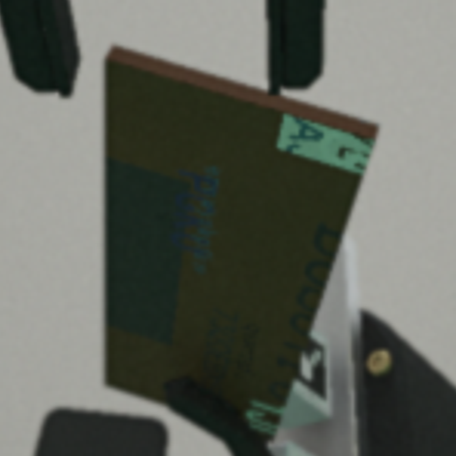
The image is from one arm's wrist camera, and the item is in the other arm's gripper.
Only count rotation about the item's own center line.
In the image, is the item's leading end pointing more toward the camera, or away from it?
toward
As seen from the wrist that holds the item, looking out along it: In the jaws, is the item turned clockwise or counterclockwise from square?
counterclockwise
